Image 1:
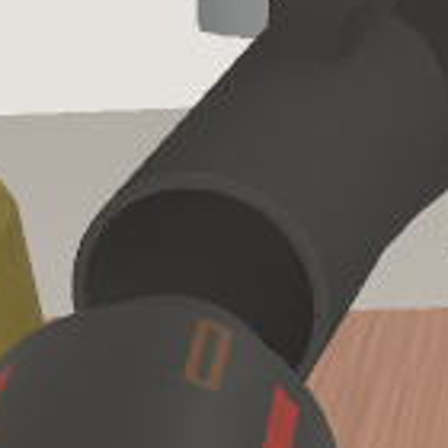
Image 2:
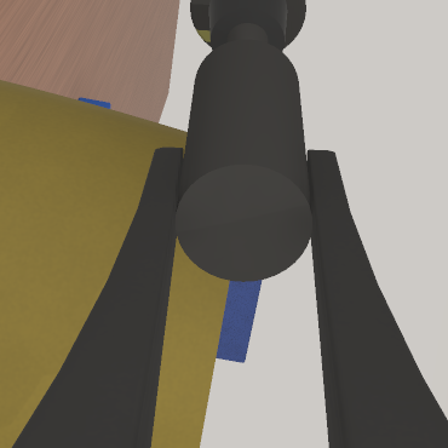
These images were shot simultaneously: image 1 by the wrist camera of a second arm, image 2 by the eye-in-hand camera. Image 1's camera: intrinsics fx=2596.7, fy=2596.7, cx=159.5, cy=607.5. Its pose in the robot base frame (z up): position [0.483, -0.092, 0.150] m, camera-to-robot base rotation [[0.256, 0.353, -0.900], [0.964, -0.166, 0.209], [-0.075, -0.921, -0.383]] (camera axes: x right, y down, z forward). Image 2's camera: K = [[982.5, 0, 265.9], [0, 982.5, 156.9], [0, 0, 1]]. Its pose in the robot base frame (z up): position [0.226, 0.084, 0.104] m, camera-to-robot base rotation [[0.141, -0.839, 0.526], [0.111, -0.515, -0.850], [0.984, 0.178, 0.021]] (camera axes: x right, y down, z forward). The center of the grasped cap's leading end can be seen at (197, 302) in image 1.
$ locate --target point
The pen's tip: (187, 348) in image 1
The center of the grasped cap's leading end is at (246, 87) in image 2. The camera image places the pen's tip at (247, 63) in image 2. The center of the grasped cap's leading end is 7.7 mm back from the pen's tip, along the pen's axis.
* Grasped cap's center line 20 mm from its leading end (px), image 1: (270, 204)
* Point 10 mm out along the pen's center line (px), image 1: (204, 290)
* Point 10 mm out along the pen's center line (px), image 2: (246, 94)
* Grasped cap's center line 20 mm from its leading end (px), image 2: (245, 141)
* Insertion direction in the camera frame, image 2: [-0.01, -0.59, 0.80]
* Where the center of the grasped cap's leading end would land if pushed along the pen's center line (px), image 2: (247, 64)
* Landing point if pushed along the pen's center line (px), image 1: (184, 348)
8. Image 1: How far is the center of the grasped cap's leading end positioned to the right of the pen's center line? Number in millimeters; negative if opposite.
-0.2
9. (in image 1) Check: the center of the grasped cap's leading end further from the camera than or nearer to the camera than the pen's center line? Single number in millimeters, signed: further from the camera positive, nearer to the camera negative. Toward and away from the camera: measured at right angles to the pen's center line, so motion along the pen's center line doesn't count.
0.0
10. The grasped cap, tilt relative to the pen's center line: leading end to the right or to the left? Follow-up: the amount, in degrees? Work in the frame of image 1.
9 deg left
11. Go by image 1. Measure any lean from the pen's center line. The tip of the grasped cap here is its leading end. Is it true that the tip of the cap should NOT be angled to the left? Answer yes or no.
yes
